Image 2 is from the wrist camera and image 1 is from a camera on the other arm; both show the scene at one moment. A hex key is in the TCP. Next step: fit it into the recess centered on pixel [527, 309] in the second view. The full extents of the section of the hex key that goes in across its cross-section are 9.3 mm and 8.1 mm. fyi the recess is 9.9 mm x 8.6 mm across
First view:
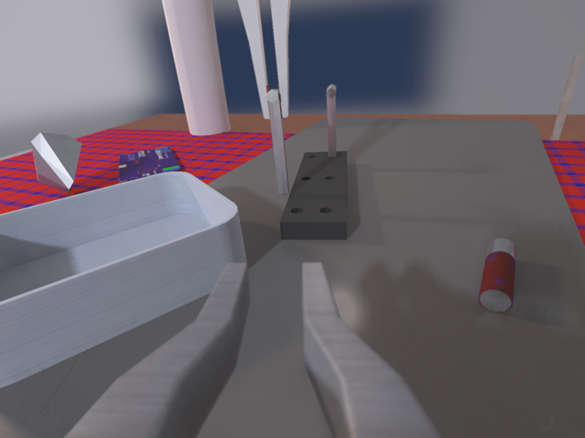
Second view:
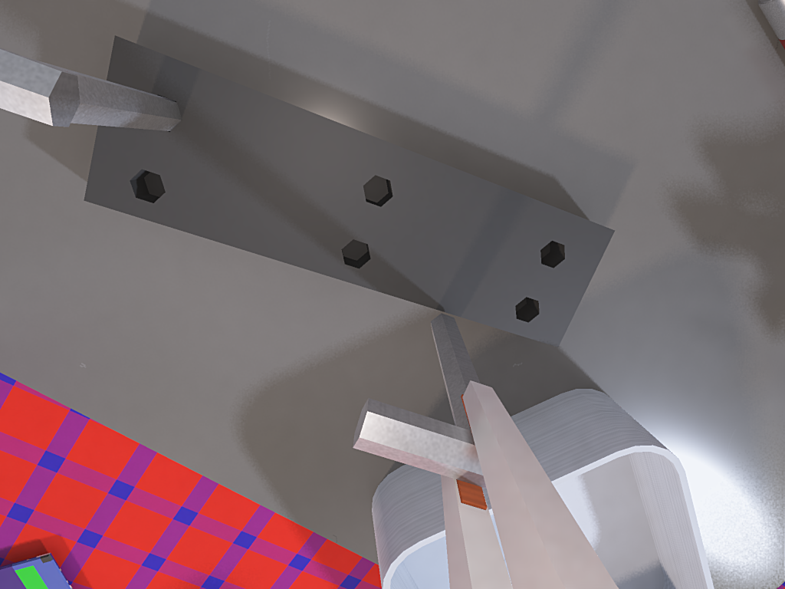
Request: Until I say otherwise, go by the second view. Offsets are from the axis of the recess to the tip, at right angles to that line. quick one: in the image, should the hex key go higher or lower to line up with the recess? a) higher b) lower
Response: a
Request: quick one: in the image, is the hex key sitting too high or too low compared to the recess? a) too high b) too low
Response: b
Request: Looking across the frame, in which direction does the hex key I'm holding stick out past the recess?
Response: To the left.
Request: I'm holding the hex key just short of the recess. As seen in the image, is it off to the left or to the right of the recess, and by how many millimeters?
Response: To the left, 30.7 mm
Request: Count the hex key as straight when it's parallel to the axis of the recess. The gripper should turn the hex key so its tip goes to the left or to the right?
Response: So the tip goes to the left.
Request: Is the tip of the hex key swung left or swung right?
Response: It's swung right.
